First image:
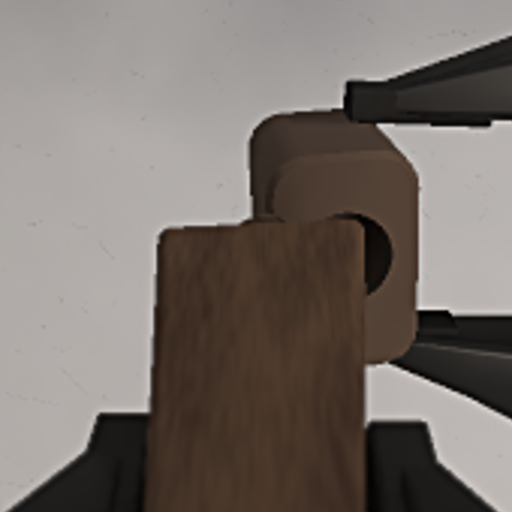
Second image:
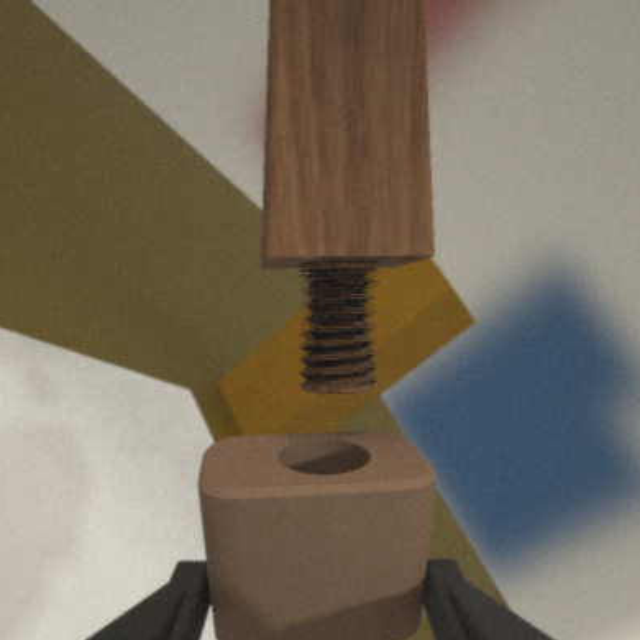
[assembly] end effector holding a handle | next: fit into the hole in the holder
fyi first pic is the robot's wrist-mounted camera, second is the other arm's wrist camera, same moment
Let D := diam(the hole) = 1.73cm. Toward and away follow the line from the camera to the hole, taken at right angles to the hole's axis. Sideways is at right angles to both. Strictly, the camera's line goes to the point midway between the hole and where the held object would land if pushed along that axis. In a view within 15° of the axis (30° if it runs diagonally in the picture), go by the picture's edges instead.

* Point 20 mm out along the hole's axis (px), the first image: (367, 304)

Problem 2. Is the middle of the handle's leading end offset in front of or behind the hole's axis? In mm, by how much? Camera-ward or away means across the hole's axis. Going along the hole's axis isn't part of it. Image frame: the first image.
9.3 mm in front

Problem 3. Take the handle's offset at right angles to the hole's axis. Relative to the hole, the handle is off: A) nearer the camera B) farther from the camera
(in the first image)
A
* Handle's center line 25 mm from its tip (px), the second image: (338, 254)
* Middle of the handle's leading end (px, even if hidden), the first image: (266, 258)
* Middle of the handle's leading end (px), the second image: (338, 388)

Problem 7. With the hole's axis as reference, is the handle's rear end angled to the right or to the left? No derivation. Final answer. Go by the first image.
Left

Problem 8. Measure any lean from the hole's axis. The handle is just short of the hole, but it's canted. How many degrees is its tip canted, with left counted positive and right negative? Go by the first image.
-6°
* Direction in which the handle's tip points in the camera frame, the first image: [0.03, -0.41, 0.91]
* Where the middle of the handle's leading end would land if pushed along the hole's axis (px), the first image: (261, 240)
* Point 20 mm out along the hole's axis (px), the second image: (324, 345)
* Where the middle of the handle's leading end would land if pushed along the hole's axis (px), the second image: (337, 428)
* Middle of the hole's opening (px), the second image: (323, 455)
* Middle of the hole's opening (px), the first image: (344, 259)

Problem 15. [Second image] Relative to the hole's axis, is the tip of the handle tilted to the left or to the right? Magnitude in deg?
1° right
